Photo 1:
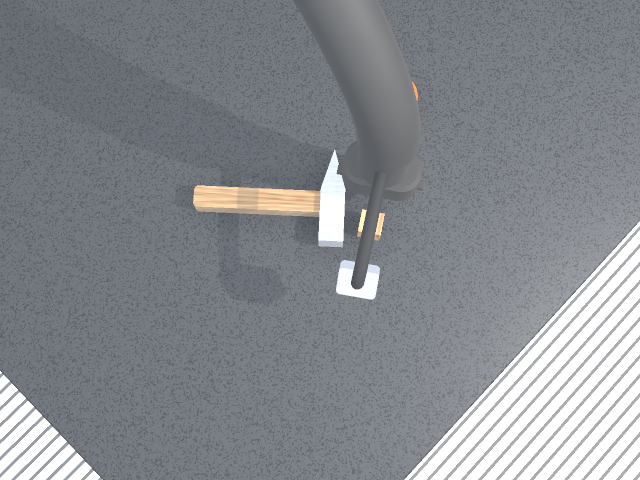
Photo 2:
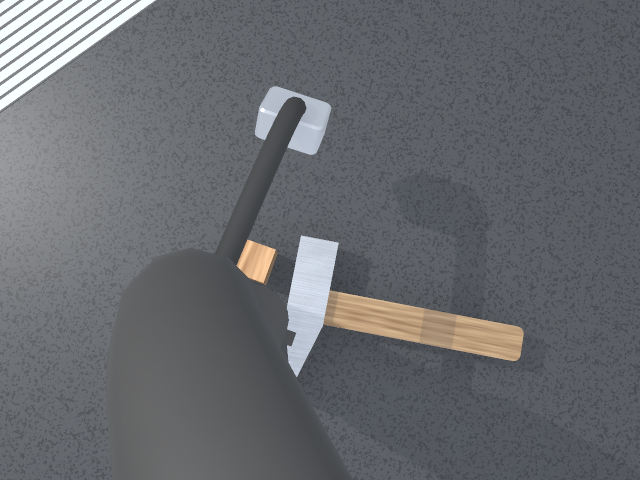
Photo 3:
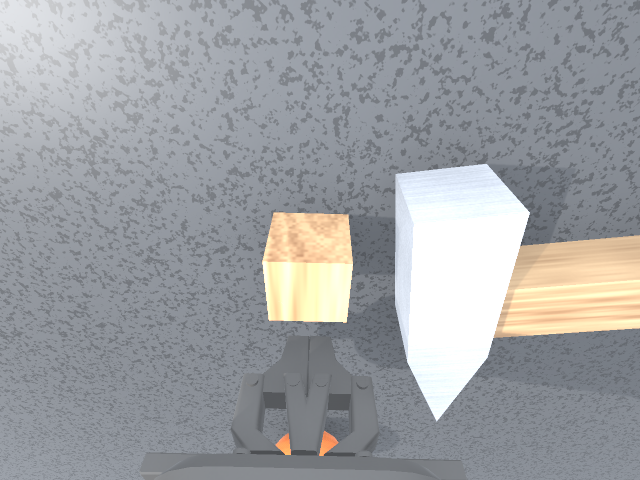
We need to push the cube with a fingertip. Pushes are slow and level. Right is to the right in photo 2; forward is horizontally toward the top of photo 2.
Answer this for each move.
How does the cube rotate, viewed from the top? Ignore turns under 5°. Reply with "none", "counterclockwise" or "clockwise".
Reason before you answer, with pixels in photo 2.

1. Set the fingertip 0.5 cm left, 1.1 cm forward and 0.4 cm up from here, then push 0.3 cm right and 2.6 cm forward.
Center of mass: (254, 262)
Path: (228, 301) to (233, 266)
Looking along the push, its line passes 1.5 cm left of the center of mass.
Pushing on the left turns it clockwise.
Answer: clockwise
